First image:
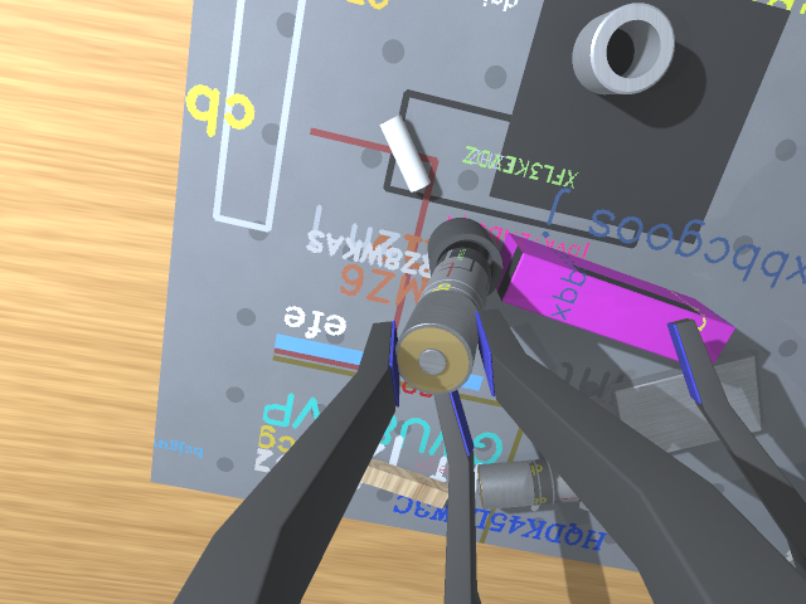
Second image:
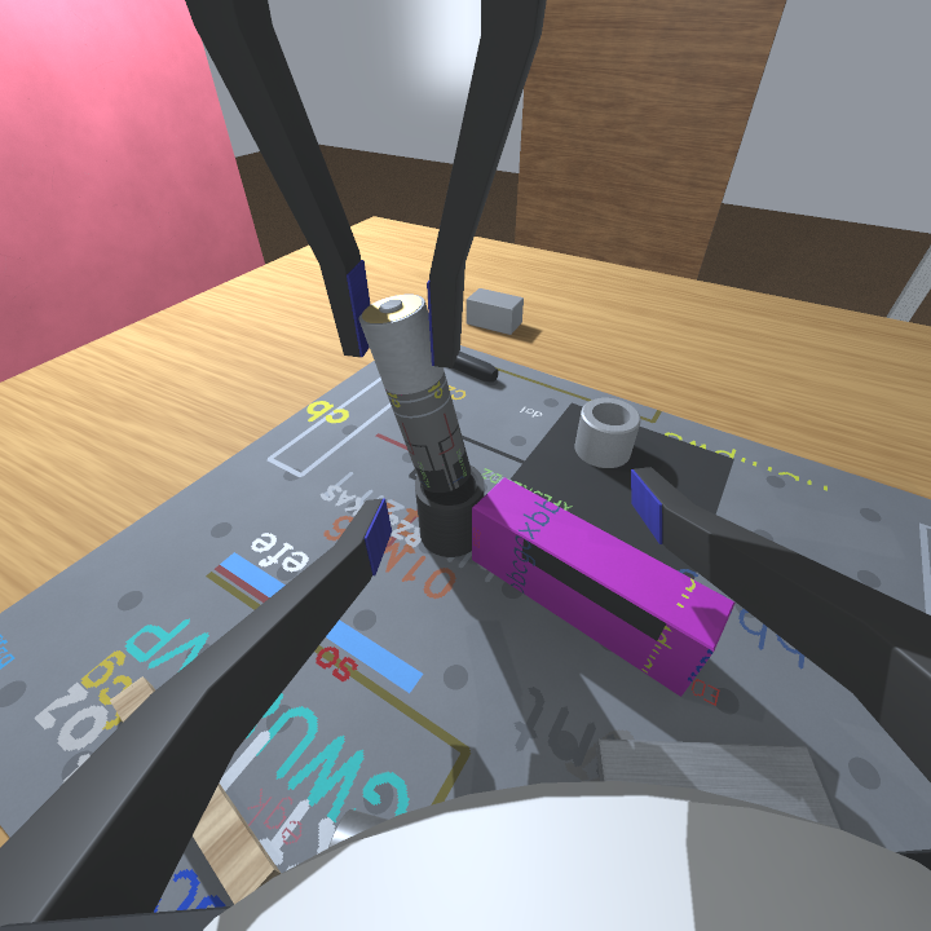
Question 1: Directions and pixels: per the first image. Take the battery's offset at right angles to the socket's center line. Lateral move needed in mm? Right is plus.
1.6 mm
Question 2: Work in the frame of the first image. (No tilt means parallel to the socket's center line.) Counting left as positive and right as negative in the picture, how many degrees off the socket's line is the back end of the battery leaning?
12°
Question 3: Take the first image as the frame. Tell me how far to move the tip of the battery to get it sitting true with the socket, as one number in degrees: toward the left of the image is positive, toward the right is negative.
12°
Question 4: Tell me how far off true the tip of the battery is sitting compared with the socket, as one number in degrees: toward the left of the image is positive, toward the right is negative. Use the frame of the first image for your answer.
-12°
